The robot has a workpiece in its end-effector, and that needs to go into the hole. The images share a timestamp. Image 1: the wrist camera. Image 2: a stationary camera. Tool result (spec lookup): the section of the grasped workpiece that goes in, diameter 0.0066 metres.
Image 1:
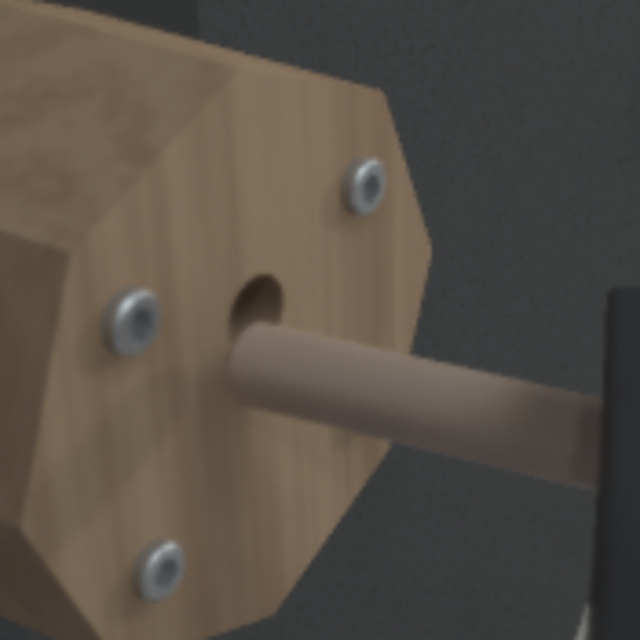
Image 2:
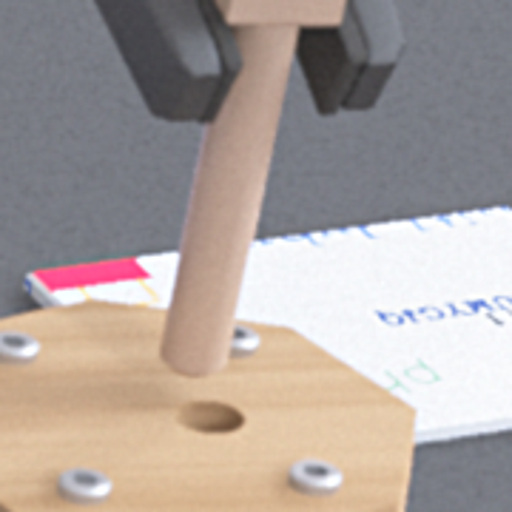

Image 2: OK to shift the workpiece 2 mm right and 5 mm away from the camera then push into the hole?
Not yet. That move goes the wrong way. Swing the workpiece's tail end 4° left and 4° away from the camera, pivoting on its tip. Move the workpiece 2 mm right and 5 mm towards the camera. Then push it straight in.
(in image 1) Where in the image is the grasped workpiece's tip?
(240,361)
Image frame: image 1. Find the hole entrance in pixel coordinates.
(256,315)
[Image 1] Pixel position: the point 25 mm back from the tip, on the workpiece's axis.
(539,430)
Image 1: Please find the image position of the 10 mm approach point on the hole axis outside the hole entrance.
(362,350)
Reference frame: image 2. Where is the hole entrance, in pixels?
(209,417)
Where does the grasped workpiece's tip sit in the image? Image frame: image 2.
(190,366)
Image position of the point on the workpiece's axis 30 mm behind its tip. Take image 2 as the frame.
(247,92)
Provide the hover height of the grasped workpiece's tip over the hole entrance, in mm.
3 mm
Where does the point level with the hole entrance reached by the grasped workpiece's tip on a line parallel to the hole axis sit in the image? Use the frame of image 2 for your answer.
(187,391)
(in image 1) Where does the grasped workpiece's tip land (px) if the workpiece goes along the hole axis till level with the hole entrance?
(212,351)
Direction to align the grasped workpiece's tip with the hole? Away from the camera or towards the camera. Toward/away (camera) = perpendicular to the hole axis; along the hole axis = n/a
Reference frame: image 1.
Away
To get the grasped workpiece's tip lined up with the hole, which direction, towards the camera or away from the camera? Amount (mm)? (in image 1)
Away, 4 mm
